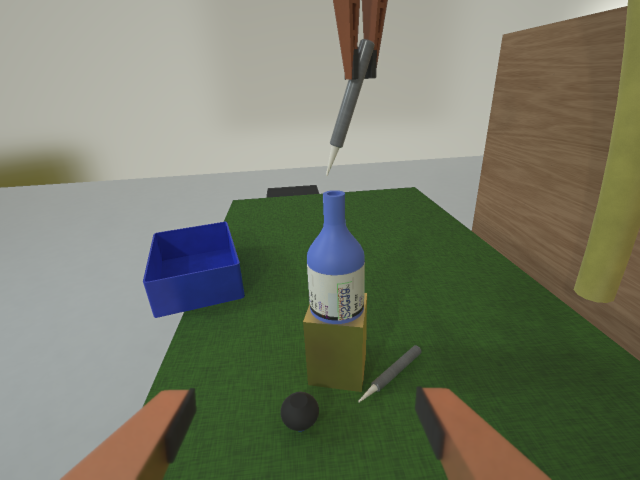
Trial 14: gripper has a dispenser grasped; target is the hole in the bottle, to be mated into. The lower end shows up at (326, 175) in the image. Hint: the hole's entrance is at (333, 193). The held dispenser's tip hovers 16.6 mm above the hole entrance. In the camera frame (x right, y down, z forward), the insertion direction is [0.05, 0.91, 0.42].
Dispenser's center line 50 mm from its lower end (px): (346, 111)
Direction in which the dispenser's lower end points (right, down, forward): [-0.29, 0.90, 0.34]
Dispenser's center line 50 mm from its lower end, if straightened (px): (324, 109)
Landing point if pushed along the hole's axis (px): (327, 195)
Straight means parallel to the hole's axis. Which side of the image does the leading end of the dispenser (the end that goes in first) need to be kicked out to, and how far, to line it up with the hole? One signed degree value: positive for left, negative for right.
-19°
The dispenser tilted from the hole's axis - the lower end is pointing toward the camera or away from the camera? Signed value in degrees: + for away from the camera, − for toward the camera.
-5
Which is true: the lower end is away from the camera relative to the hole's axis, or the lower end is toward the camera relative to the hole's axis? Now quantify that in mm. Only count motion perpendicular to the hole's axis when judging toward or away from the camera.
Hard to tell from this view: somewhere between 8 mm toward and 5 mm away. I'd look again from closer, or from another side.
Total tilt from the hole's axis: 20°
